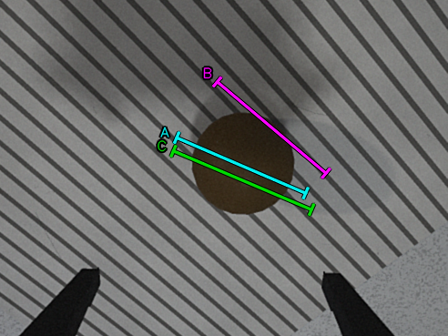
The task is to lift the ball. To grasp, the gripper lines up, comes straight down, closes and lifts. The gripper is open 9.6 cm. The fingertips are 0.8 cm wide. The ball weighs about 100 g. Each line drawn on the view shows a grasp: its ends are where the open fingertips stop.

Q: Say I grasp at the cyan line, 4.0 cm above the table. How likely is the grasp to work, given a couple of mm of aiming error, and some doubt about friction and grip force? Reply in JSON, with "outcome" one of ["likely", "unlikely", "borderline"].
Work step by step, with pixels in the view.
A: Open fingertips: [176, 137] and [305, 193]
Way in: clear.
The fingers overlap it by 3.0 cm from their tips.
Width at the pads: 6.7 cm
Once gripped, the pads press on it about 10° from head-on.
Weight: about 100 g
Center of mass: [242, 163], 0.1 cm horizontally from the middle of where it's gripped
The pads can hold that.
Answer: {"outcome": "likely"}
